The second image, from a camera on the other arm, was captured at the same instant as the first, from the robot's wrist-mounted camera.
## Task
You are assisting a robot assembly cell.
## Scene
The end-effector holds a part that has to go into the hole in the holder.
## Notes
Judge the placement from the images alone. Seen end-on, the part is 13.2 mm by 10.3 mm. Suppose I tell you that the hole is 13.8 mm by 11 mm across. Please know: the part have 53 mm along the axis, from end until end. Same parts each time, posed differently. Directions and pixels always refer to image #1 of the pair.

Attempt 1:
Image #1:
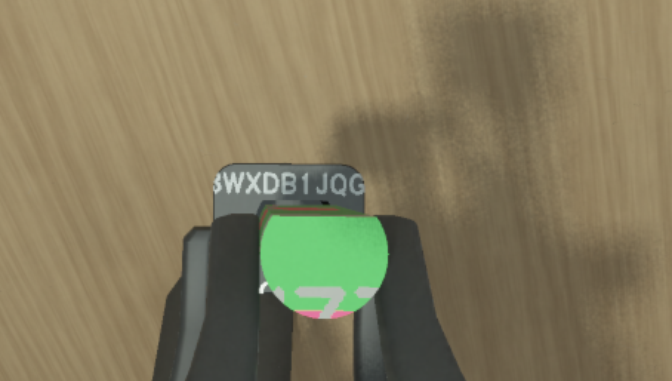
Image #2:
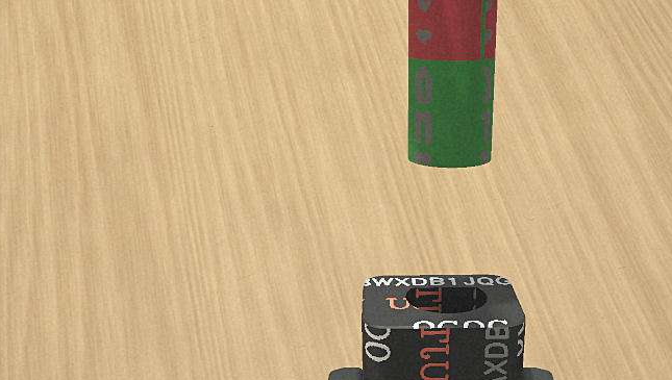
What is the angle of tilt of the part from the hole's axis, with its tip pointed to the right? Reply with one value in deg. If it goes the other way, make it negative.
0

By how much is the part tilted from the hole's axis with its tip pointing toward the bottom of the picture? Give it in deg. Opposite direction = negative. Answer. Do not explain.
0

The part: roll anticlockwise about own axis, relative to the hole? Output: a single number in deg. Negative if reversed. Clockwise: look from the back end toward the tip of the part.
0

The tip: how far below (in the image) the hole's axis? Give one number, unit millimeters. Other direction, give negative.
0.0

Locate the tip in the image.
(301, 230)

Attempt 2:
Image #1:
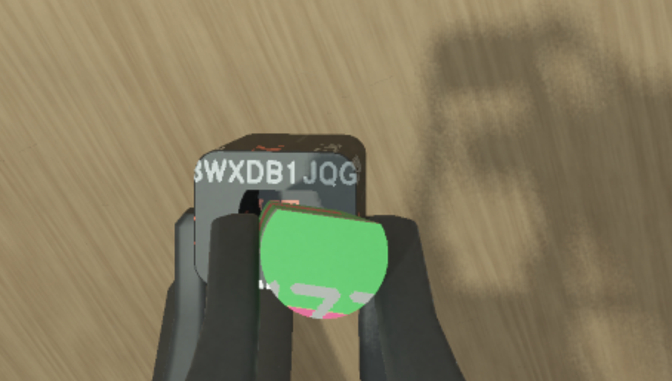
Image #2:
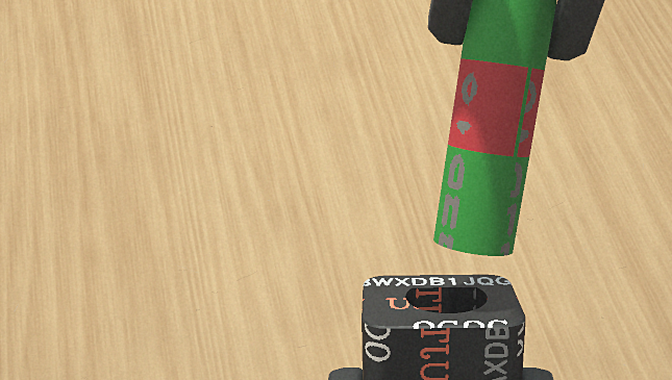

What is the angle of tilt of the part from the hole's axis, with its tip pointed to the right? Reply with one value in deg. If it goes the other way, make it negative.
-8

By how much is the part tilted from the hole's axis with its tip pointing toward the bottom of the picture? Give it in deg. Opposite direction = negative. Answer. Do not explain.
6

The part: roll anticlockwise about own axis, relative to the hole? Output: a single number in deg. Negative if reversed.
-7

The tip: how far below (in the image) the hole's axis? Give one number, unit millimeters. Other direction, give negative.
0.8

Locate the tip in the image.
(301, 230)

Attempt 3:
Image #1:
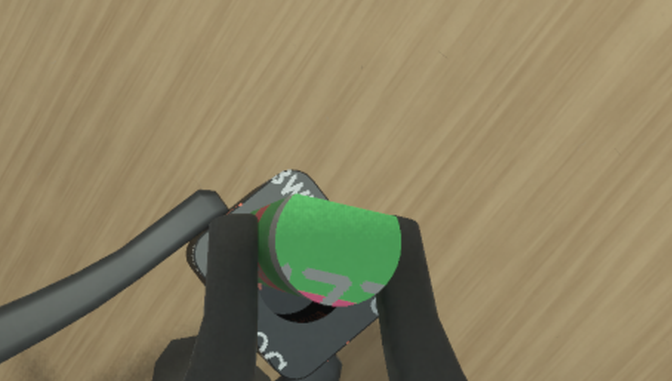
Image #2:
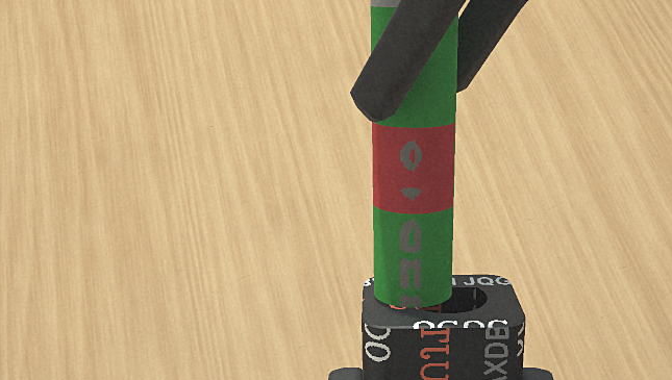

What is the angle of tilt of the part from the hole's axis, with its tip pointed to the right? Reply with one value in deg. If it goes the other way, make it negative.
0

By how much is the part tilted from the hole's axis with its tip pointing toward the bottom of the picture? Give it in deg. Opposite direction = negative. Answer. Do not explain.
0

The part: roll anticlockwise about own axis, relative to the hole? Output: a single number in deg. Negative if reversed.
39

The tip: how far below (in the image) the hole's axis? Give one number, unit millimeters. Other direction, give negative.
-4.7

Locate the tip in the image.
(281, 244)

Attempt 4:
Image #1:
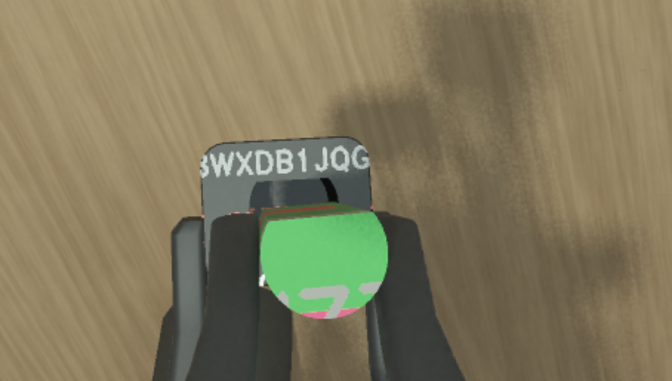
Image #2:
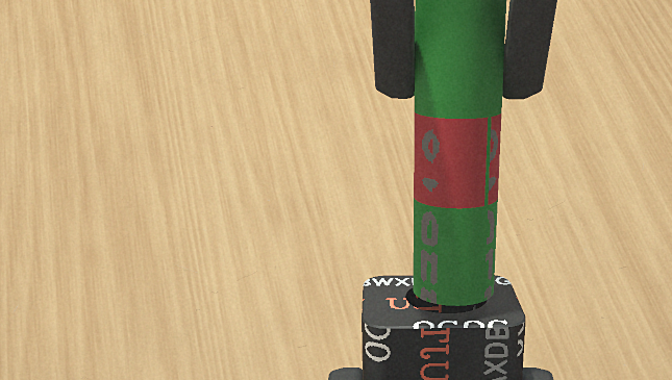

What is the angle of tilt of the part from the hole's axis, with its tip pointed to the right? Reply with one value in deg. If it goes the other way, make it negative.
0

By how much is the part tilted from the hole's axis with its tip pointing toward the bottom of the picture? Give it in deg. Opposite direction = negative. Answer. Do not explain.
0

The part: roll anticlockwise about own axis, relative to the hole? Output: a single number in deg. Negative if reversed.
2

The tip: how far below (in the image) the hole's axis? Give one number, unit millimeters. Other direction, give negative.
3.5

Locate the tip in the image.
(301, 230)
